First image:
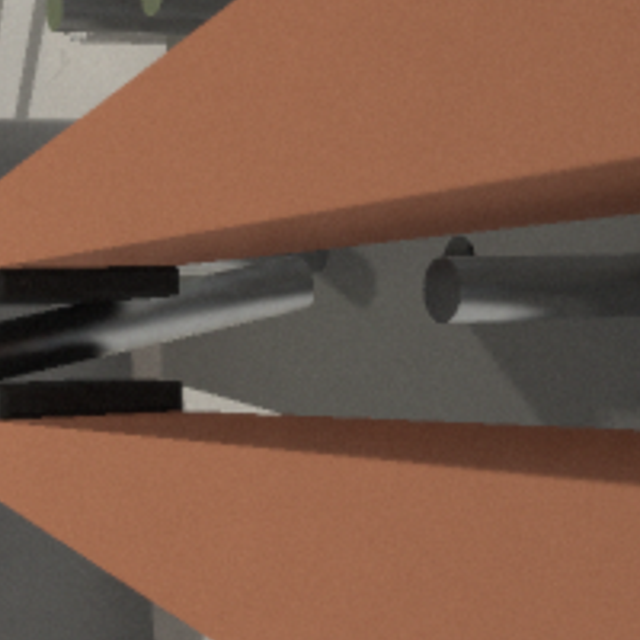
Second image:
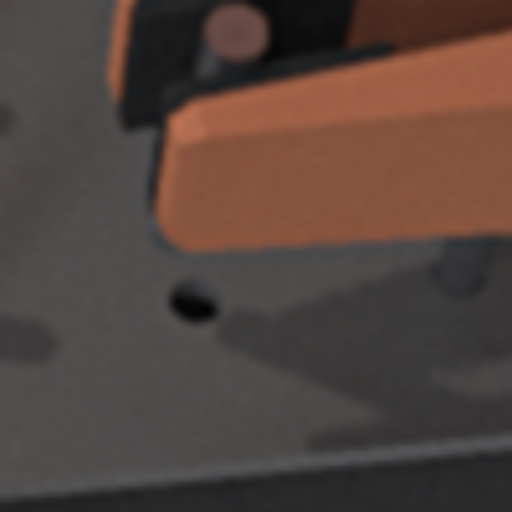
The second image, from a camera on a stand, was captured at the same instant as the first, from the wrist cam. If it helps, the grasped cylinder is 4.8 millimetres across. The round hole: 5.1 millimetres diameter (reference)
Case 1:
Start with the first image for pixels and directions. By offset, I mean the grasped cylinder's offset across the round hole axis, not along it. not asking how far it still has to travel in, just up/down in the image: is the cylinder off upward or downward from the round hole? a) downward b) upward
a

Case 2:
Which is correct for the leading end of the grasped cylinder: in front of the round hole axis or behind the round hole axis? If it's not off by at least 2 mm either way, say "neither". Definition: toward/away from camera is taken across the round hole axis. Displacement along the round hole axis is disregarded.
Behind
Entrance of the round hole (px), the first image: (459, 264)
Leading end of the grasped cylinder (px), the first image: (299, 281)
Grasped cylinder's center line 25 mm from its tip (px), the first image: (37, 342)
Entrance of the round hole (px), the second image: (195, 301)
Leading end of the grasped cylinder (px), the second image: (175, 229)
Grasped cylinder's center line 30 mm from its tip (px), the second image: (225, 66)
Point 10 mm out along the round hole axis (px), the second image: (207, 238)
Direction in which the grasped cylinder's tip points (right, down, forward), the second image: [-0.04, 0.32, 0.95]
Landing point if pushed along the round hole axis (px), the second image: (159, 318)
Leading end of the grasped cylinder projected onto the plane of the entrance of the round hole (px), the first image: (435, 278)

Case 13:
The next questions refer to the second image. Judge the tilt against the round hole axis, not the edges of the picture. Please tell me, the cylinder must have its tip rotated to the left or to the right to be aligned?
To the right.

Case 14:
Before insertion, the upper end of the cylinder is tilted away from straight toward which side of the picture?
Right

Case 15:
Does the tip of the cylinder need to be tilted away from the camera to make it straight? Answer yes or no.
no

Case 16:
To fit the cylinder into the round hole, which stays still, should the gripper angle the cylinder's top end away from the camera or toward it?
Angle the top end 10 degrees away from the camera.
